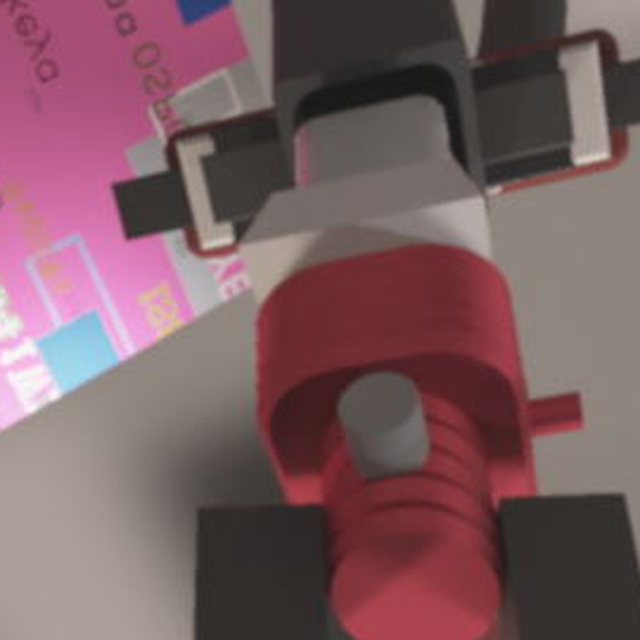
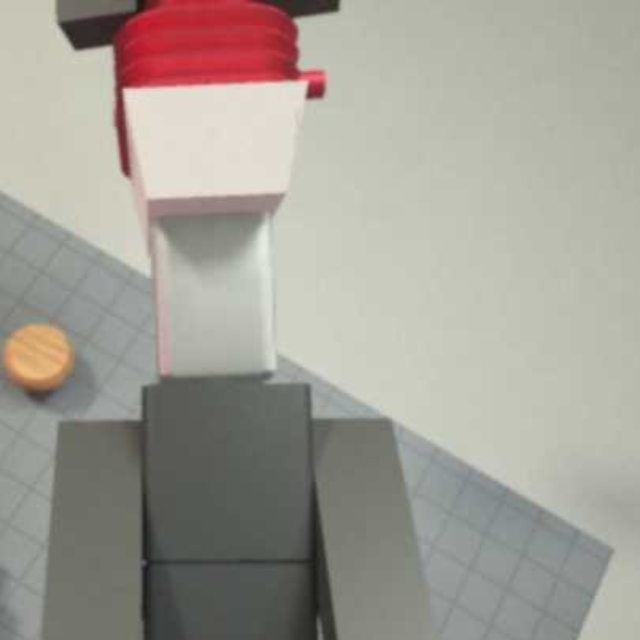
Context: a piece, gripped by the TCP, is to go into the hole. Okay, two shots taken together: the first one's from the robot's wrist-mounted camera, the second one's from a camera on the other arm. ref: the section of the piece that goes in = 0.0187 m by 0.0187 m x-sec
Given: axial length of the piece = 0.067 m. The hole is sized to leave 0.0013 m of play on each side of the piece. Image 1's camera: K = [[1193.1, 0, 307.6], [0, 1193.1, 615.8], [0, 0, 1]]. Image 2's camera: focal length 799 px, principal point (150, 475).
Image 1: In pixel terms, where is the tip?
(377, 166)
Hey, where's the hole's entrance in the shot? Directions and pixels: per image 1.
(384, 155)
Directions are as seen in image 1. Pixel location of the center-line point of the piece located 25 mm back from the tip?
(389, 302)
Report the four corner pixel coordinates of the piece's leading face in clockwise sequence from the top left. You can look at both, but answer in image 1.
(294, 122), (436, 91), (454, 207), (325, 234)
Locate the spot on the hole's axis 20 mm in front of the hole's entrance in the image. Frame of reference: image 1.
(394, 235)
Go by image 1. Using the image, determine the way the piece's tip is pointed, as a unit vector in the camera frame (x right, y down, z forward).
[-0.03, -0.84, 0.54]
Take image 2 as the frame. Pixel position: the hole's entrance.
(220, 401)
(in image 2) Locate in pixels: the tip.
(213, 382)
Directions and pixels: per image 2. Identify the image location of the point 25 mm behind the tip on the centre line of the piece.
(207, 226)
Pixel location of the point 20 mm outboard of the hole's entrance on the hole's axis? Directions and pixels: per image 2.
(218, 282)
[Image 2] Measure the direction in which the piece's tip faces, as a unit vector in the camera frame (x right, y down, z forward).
[0.04, 1.00, 0.05]
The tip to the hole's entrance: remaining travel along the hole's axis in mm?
3.3 mm
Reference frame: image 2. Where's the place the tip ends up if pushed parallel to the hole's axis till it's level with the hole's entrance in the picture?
(214, 402)
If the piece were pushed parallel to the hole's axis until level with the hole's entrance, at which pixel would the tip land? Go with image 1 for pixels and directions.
(376, 154)
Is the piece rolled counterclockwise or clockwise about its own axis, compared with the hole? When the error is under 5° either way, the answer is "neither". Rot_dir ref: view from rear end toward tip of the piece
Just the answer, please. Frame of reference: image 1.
neither
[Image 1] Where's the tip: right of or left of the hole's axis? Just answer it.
left
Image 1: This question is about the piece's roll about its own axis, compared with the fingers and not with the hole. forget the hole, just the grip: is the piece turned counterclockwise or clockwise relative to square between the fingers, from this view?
counterclockwise
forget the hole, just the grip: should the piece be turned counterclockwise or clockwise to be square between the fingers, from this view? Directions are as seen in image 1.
clockwise
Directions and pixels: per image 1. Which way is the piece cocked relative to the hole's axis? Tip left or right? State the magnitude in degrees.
1° right
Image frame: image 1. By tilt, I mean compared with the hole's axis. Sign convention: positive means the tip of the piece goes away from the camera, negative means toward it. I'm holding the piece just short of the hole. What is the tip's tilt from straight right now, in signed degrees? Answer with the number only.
-10
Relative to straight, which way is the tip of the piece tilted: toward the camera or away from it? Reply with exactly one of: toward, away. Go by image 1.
toward
